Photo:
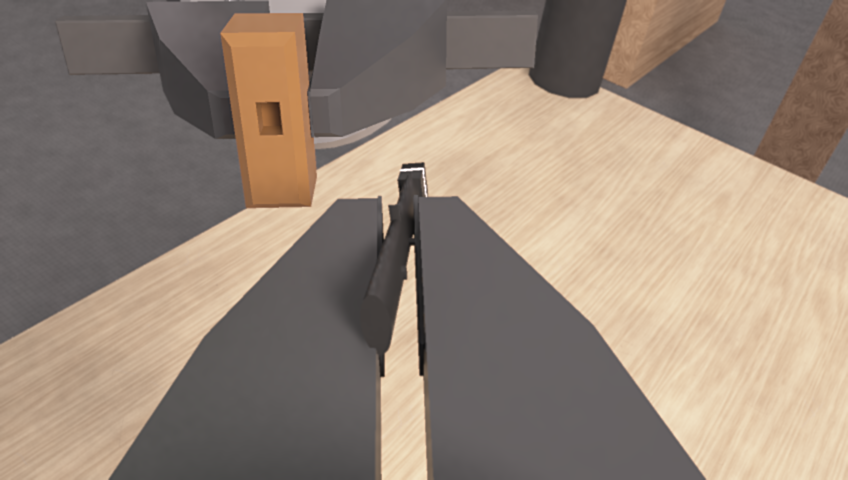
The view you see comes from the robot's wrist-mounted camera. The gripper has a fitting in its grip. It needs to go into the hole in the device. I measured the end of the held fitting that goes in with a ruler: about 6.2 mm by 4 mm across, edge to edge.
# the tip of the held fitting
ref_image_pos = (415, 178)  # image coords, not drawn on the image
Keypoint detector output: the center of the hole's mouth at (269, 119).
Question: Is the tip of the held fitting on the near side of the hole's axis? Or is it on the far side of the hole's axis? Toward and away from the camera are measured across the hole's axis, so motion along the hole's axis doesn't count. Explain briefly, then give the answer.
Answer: Tip at (415, 178), hole at (269, 119)
Gap along the axis ≈ 13.0 mm
Pushed straight in, it lands at (413, 148)
Its miss has a component of 6.8 px to the far side
Scale that way ≈ 4.85 px/mm
Offset = 6.8 / 4.85 = 1.4 mm
Answer: Far side

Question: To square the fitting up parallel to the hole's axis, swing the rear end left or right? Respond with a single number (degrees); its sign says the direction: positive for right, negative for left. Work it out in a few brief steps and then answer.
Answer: Tip at (415, 178)
30 mm back along its center line: (394, 257)
If it were straight, that would be at (422, 271)
The difference has a component of 30.1 px left
At about 6.99 px/mm, that's 30.1 / 6.99 = 4.3 mm
Its rear end leans asin(4.3 / 30) = 8° that way, so its tip points right
Answer: 8

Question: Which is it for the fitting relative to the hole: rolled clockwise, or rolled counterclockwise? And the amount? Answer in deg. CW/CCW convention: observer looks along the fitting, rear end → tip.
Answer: Counterclockwise, 6°

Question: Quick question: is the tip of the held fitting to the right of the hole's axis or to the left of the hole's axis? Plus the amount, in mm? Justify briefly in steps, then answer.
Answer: Tip at (415, 178), hole at (269, 119)
Gap along the axis ≈ 13.0 mm
Pushed straight in, it lands at (413, 148)
Its miss has a component of 147.1 px right
Scale that way ≈ 5.28 px/mm
Offset = 147.1 / 5.28 = 27.9 mm
Answer: Right, 27.9 mm

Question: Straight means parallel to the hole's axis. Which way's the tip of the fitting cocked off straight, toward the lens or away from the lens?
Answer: Away

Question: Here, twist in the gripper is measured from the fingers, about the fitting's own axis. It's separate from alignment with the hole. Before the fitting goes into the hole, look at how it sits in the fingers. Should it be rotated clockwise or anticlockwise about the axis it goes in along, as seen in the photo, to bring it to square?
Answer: It should be rotated clockwise.

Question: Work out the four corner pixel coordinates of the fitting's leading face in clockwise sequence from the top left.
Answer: (402, 163), (424, 161), (428, 193), (406, 195)

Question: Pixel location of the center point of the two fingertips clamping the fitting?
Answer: (398, 215)

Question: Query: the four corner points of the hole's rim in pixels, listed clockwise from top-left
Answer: (255, 102), (279, 102), (282, 135), (259, 135)

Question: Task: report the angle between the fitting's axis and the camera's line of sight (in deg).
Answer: 23°

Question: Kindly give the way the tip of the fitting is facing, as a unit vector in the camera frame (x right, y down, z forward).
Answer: [0.09, -0.44, 0.89]

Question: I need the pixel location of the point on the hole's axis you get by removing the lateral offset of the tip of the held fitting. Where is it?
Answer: (258, 147)
